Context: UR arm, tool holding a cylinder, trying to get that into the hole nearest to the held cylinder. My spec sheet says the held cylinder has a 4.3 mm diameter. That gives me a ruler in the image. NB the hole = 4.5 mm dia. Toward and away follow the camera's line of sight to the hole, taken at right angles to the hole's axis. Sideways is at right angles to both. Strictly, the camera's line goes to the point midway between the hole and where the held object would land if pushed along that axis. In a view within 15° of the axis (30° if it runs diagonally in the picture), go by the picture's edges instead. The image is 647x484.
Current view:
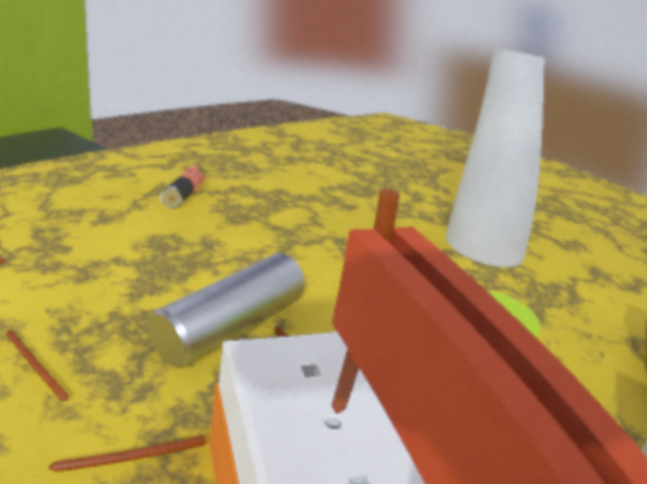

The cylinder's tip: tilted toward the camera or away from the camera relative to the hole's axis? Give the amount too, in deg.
0 degrees
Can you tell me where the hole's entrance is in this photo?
[333, 421]
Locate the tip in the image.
[336, 412]
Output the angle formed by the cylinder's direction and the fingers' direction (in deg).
90 degrees
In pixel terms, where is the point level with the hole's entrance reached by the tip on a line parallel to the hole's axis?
[333, 421]
